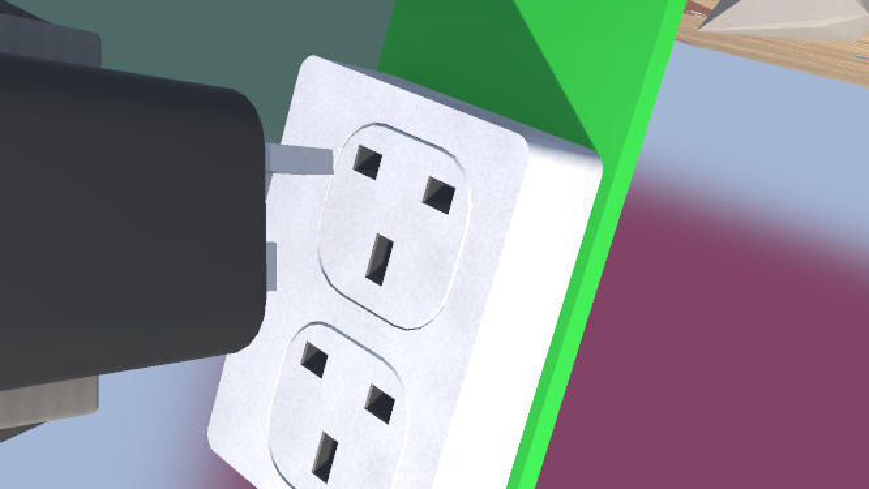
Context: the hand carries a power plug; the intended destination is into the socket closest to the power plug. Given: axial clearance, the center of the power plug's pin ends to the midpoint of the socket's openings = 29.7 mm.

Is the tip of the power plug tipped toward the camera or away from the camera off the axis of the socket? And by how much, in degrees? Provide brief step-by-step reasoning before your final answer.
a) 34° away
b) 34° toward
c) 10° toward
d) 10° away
Tip at (269, 221)
30 mm back along its center line: (95, 221)
If it were straight, that would be at (73, 206)
The difference has a component of 19.2 px toward the camera
At about 3.61 px/mm, that's 19.2 / 3.61 = 5.3 mm
Its tail end leans asin(5.3 / 30) = 10° that way, so its tip points away from the camera
So: d

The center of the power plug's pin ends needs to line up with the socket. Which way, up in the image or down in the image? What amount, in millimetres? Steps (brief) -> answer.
Tip at (269, 221), socket at (389, 223)
Gap along the axis ≈ 29.7 mm
Pushed straight in, it lands at (408, 231)
Its miss has a component of 6.0 px down in the image
Scale that way ≈ 5.1 px/mm
Offset = 6.0 / 5.1 = 1.2 mm
So: up, 1.2 mm

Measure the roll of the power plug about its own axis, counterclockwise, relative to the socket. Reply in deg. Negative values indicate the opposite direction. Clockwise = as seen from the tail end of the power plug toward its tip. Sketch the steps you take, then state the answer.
Across its tip, its midline runs from (268, 152) to (270, 289)
Matched to the socket, that would run from (285, 155) to (253, 285)
So it's rolled about 19° counterclockwise
So: 19

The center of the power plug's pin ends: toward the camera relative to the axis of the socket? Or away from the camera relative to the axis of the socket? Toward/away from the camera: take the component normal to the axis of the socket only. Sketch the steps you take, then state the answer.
Tip at (269, 221), socket at (389, 223)
Gap along the axis ≈ 29.7 mm
Pushed straight in, it lands at (408, 231)
Its miss has a component of 19.8 px toward the camera
Scale that way ≈ 3.48 px/mm
Offset = 19.8 / 3.48 = 5.7 mm
So: toward

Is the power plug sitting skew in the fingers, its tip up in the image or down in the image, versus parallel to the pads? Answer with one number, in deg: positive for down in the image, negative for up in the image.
-1

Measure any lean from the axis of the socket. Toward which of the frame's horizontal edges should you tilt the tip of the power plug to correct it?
Toward the bottom edge

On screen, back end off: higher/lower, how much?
Lower, 3°
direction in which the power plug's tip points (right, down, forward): [0.38, -0.02, 0.93]
